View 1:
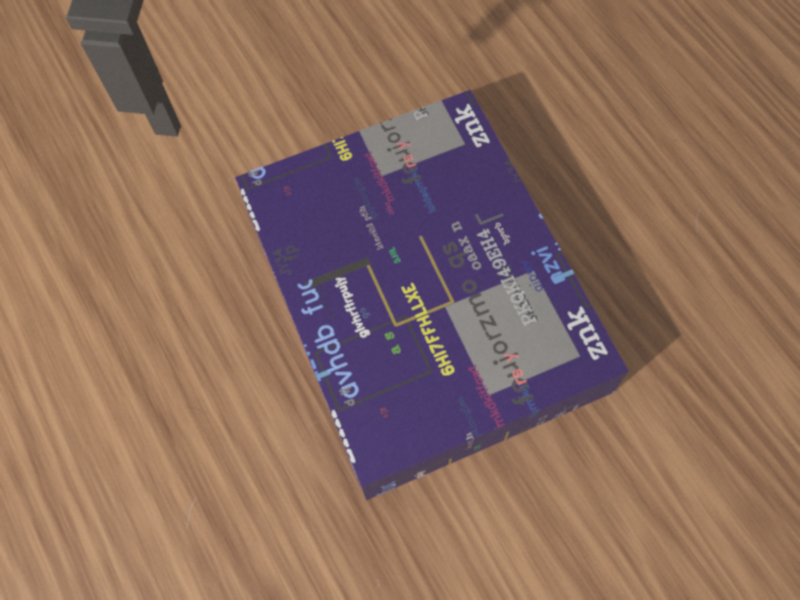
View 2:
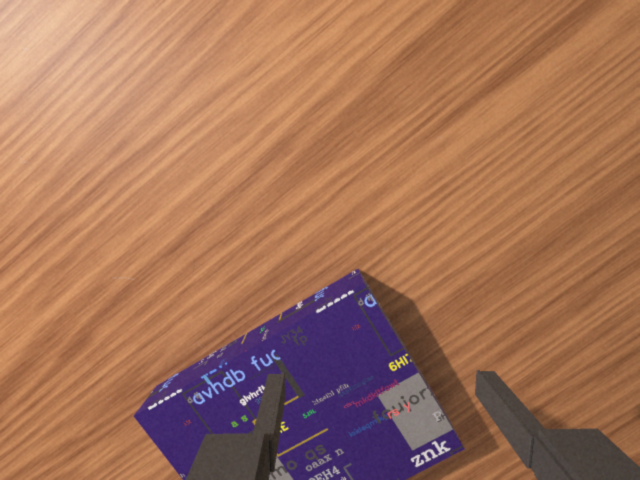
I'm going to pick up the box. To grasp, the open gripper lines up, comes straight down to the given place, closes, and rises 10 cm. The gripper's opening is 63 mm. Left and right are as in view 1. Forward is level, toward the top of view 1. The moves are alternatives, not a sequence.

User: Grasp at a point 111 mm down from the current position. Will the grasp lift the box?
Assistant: No

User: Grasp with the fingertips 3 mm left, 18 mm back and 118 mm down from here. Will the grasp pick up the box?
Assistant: No.

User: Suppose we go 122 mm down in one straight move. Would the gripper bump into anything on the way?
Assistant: No

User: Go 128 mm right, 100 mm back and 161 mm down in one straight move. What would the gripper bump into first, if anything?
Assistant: The box

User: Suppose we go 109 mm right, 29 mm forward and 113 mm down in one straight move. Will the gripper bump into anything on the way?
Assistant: Yes

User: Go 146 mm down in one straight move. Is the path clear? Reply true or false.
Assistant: false
